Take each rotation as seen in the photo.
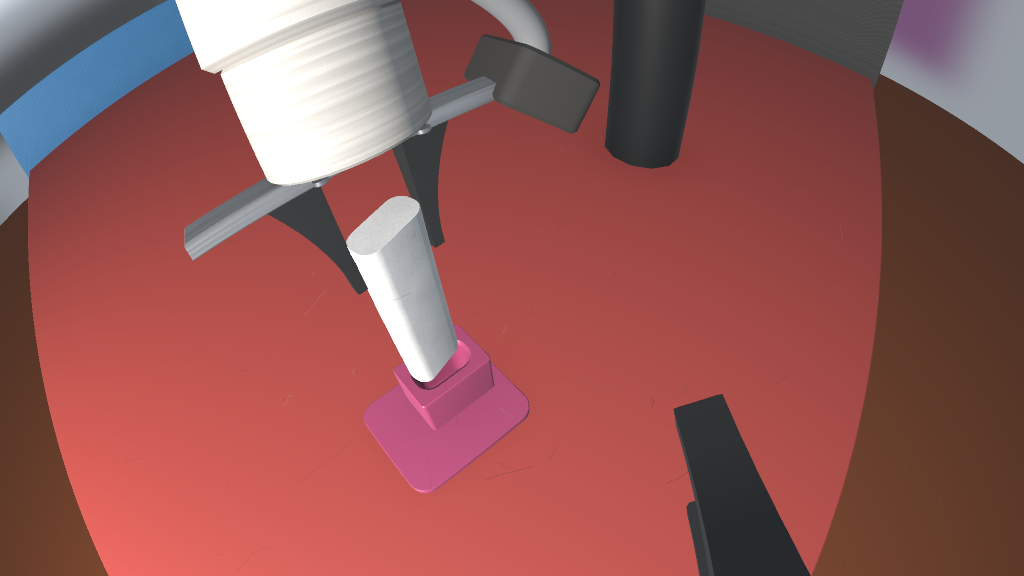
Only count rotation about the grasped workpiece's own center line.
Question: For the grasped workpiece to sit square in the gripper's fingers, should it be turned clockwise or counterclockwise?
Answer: Clockwise
